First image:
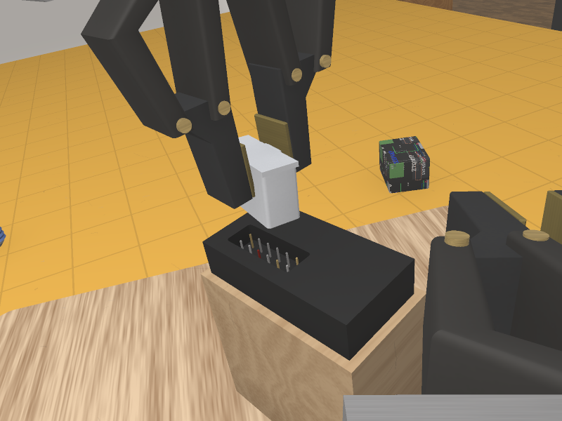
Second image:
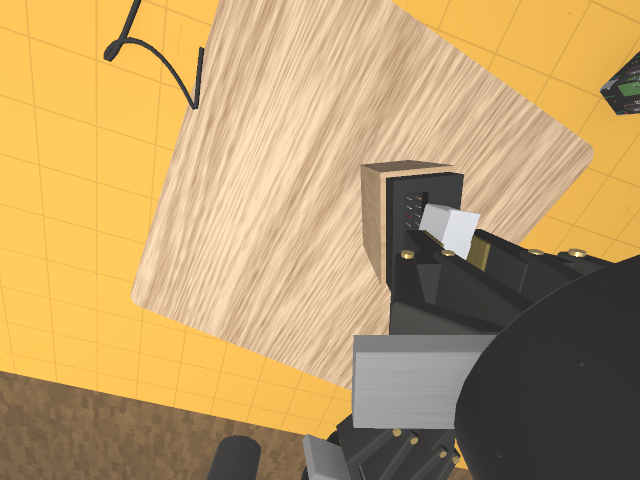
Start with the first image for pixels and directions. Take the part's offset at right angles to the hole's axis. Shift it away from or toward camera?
Away
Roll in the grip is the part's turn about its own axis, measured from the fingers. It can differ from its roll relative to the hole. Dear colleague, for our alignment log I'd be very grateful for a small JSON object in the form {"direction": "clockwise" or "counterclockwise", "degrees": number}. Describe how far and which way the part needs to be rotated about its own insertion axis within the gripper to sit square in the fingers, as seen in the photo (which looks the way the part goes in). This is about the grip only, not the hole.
{"direction": "counterclockwise", "degrees": 10}
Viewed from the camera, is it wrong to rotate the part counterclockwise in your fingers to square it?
No
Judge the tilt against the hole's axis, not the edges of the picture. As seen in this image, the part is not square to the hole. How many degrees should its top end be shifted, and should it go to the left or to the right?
4 degrees, to the left
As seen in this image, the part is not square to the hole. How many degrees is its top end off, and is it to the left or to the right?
4 degrees, to the right
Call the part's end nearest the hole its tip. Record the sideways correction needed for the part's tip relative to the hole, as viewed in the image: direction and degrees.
Right, 4°
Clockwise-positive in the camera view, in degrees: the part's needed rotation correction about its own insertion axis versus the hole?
-14°
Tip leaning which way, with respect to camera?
Toward the camera.
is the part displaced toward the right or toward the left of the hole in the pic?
toward the right
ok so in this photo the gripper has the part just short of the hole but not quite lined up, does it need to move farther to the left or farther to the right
farther to the left
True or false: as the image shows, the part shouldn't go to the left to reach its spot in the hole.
False
